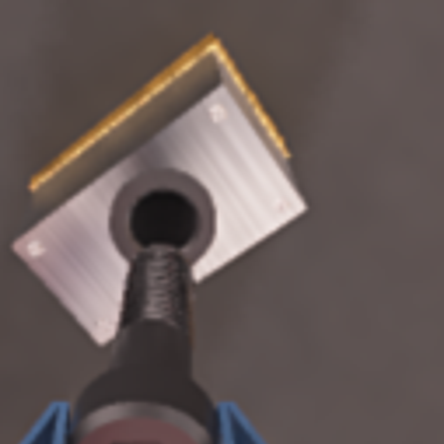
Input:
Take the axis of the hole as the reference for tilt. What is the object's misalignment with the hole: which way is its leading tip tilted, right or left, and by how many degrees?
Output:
Right, 2 degrees
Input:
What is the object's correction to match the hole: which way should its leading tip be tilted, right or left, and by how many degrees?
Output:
Left, 2 degrees
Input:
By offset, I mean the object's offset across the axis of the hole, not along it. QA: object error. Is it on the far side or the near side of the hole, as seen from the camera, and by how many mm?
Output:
Far side, 6.5 mm
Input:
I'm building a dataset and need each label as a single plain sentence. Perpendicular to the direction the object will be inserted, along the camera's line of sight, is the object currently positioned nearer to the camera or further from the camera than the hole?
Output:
It is positioned further from the camera.
